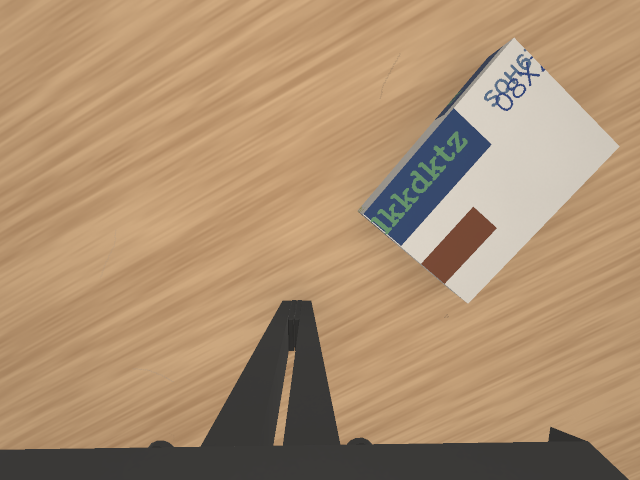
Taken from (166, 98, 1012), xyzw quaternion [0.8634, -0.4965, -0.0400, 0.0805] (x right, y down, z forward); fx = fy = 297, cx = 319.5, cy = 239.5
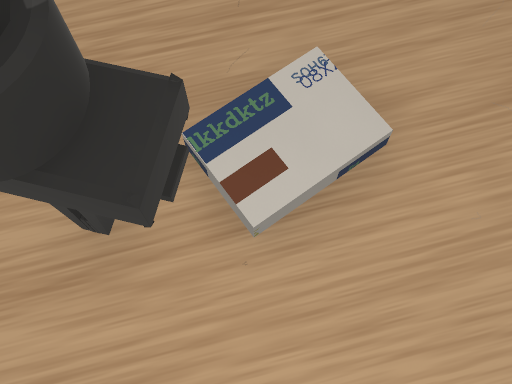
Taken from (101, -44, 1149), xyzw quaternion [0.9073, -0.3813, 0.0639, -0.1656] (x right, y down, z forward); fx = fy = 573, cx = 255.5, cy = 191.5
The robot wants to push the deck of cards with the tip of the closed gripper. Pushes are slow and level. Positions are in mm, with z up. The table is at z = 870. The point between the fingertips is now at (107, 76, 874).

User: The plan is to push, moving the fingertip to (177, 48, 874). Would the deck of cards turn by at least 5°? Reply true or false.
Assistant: false

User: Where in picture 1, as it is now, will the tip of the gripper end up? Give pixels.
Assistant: (422, 220)

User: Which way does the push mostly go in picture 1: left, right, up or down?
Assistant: right

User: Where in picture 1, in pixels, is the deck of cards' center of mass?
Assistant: (477, 181)

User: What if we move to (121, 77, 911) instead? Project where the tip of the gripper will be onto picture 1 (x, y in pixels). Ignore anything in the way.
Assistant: (306, 324)

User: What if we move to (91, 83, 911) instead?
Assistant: (251, 381)

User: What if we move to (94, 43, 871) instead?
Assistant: (339, 362)
